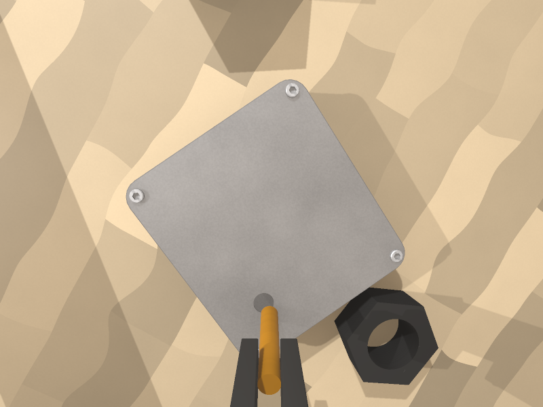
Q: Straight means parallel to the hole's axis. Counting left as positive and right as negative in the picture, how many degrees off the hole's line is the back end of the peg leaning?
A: 7°
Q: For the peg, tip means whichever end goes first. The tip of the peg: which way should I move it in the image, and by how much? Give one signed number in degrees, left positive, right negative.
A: 7°
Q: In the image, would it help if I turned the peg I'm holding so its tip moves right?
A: No
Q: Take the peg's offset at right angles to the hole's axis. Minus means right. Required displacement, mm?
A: 1.3 mm
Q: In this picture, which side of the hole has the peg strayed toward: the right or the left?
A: It has strayed toward the right.
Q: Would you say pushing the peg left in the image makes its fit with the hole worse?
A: No
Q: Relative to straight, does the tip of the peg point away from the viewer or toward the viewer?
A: toward
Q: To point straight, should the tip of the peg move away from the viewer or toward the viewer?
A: away
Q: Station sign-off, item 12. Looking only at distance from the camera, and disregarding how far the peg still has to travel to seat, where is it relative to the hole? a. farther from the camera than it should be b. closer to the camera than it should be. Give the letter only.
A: a
